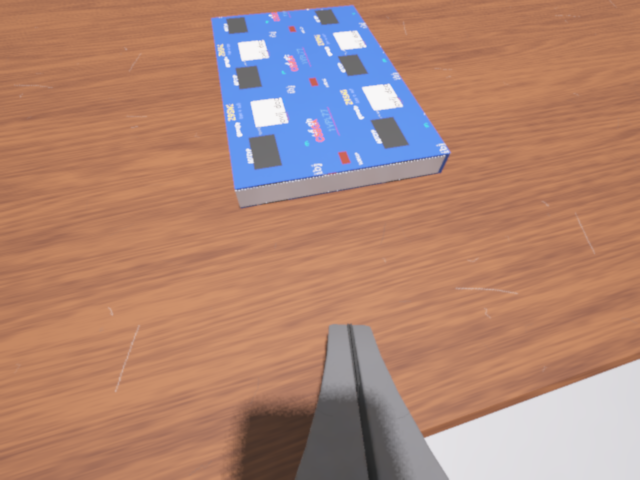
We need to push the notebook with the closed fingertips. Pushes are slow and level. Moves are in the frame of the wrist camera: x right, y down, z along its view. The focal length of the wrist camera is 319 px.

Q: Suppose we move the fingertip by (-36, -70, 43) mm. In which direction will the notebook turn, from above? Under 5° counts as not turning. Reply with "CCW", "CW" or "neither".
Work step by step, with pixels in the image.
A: The push goes from (348, 330) to (259, 146).
In the image, it goes mostly up.
The center of mass is at (309, 84).
The push's line passes left of the center of mass.
Pushing up, left of the center of mass, turns it clockwise.
Answer: CW
